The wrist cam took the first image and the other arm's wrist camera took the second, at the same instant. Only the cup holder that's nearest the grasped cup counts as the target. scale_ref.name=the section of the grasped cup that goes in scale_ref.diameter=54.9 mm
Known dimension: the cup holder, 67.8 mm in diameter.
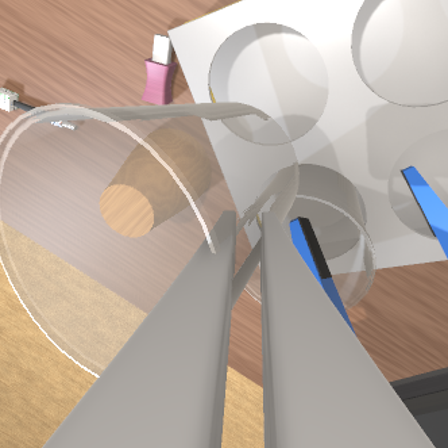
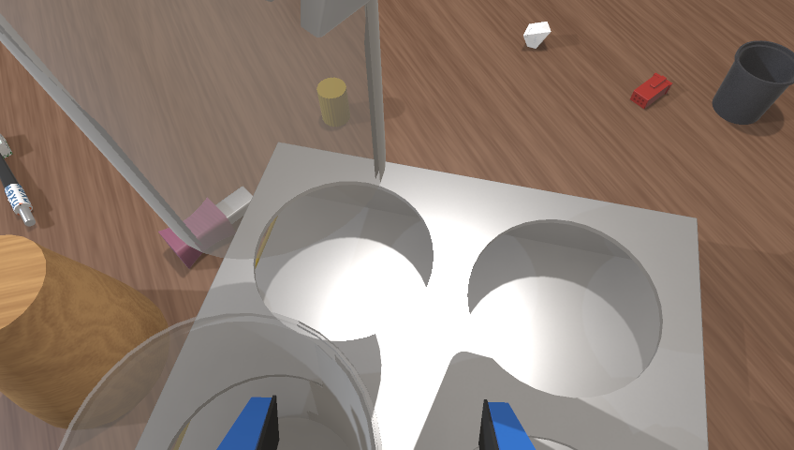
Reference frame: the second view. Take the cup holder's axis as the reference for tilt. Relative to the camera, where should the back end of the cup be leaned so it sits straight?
Toward the camera

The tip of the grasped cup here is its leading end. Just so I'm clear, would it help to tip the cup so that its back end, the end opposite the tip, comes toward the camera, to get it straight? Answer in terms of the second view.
Yes

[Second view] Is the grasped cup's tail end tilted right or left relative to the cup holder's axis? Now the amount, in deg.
Left, 3°

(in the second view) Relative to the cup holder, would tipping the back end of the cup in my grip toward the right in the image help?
Yes

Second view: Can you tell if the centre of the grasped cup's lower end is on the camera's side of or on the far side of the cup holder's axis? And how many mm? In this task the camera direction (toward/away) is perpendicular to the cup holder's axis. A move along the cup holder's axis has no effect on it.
Camera's side, 12.8 mm

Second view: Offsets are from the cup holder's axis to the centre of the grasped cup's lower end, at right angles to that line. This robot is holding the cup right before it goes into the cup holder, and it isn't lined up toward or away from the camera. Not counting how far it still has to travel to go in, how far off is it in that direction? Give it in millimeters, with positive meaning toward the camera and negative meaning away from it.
+12.8 mm
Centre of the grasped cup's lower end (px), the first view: (235, 169)
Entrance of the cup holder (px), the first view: (266, 87)
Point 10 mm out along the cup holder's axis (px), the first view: (262, 91)
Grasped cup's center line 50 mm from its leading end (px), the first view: (159, 215)
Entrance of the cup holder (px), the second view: (343, 254)
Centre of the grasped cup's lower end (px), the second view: (275, 171)
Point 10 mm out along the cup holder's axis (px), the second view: (340, 240)
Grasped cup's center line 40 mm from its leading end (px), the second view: (213, 17)
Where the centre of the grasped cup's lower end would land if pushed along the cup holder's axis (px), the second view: (319, 293)
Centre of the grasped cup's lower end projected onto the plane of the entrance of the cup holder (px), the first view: (269, 119)

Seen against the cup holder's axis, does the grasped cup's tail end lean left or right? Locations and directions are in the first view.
Left
